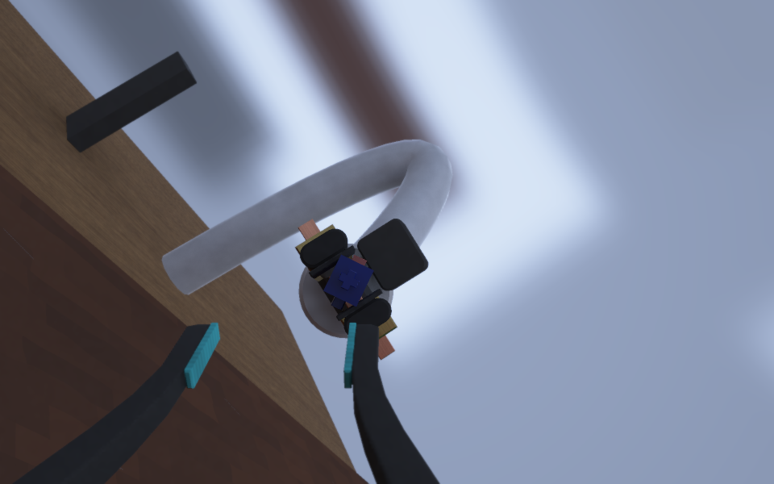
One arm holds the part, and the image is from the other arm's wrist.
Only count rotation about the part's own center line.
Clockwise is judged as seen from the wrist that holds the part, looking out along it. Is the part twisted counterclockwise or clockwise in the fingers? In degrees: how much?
31.9° clockwise
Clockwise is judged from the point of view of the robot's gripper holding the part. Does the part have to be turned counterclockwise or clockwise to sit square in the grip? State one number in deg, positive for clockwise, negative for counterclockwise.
-31.9
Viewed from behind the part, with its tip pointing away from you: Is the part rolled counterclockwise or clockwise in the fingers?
clockwise
